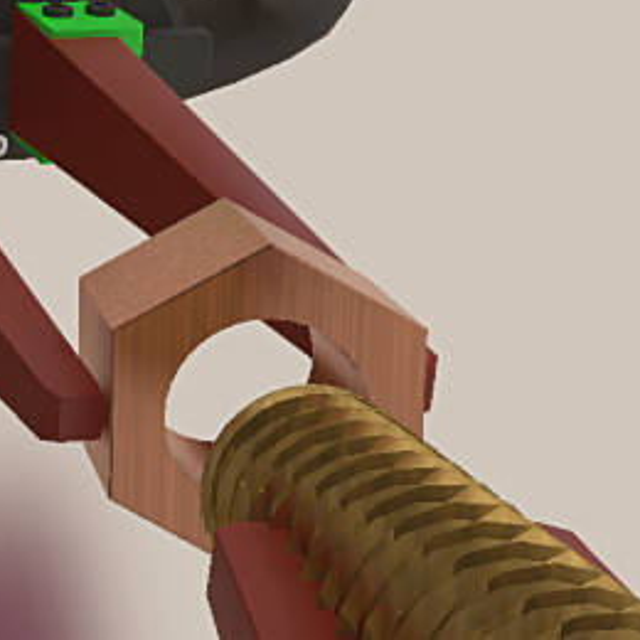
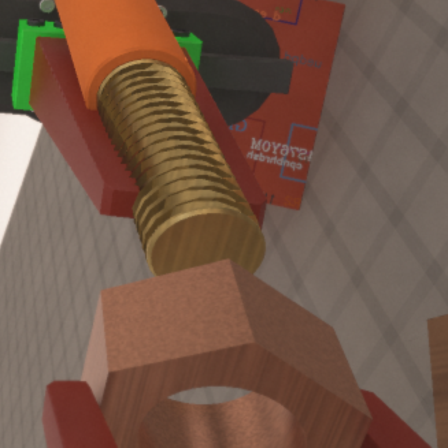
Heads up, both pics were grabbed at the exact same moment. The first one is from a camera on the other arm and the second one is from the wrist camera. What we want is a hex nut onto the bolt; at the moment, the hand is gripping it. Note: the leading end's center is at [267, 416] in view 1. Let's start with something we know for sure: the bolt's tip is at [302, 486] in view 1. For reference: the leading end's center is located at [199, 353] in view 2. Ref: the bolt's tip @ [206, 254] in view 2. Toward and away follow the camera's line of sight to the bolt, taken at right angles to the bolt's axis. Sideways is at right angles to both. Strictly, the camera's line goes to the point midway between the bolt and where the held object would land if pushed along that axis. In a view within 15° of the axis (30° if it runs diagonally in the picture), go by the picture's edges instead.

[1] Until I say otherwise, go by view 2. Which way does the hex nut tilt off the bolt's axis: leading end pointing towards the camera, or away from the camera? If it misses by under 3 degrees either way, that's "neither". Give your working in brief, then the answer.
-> If it were straight, the hex nut would be seen about 48° from end-on
It's seen about 44° from end-on
Its back end leans 48 - 44 = 4° towards the camera, so its leading end points away from the camera
So: away
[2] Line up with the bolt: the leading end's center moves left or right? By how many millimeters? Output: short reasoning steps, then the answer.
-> Leading end at [199, 353], bolt at [206, 254]
Gap along the axis ≈ 21.1 mm
Pushed straight on, it lands at [167, 260]
Its miss has a component of 38.9 px left
Scale that way ≈ 6.15 px/mm
Offset = 38.9 / 6.15 = 6.3 mm
So: 6.3 mm right
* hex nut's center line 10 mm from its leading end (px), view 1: [238, 378]
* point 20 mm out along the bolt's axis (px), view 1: [213, 404]
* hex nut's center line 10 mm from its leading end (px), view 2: [211, 404]
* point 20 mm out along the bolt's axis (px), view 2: [242, 343]
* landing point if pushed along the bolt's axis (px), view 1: [368, 504]
